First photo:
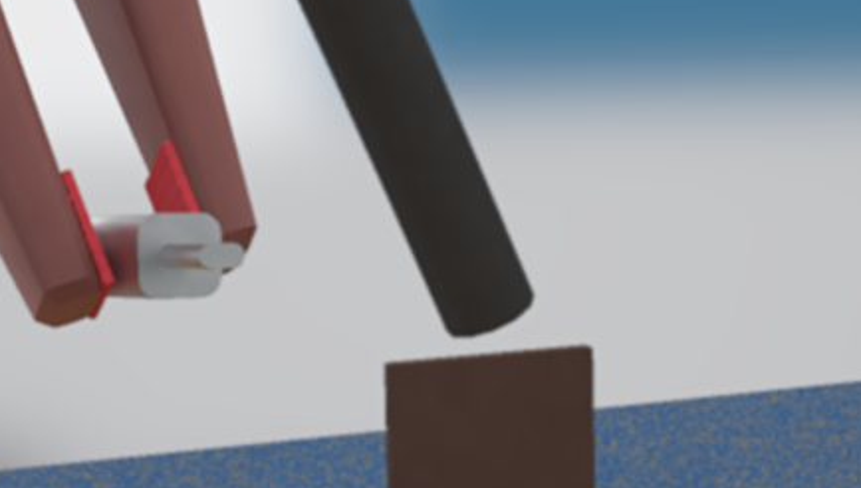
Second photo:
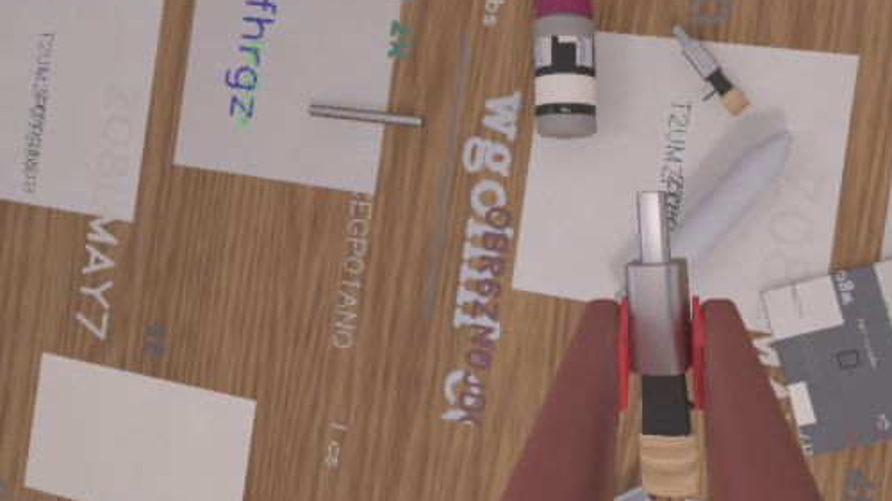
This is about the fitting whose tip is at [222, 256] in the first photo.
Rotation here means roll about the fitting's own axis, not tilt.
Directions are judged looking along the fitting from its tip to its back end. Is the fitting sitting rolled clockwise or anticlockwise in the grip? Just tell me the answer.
Clockwise
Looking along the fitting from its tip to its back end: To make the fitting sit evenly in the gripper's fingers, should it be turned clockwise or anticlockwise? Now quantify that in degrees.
15.2 deg anticlockwise
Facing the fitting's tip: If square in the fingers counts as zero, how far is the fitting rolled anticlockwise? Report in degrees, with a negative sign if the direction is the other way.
-15.2
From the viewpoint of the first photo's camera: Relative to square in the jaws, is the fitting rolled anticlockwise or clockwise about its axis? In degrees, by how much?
15.2 deg clockwise
